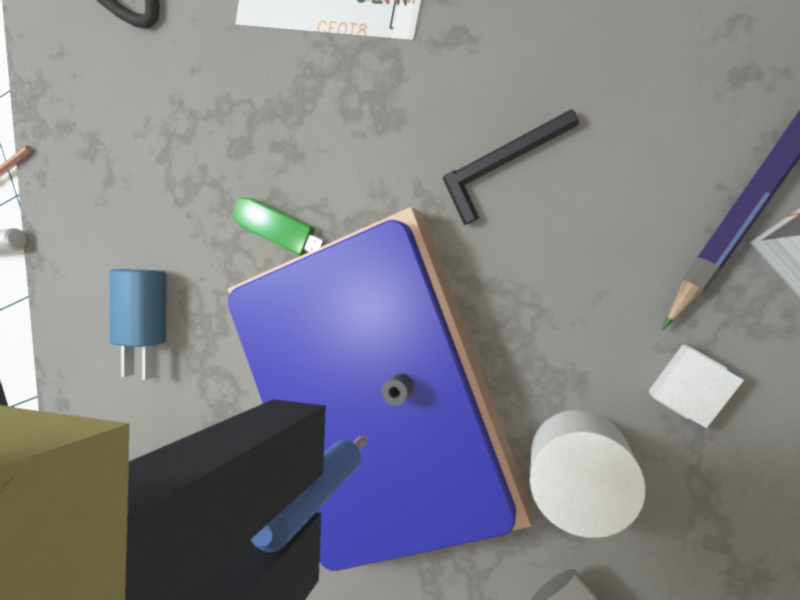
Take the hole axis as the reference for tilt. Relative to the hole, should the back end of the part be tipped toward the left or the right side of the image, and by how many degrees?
Toward the left side, 2 degrees
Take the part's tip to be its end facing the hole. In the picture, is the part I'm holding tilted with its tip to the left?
Yes
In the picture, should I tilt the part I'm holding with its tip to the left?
No
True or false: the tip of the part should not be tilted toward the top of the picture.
False
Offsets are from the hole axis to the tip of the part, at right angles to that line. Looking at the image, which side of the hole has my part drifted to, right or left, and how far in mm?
Right, 5.9 mm
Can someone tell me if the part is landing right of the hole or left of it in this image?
It's landing right of it.
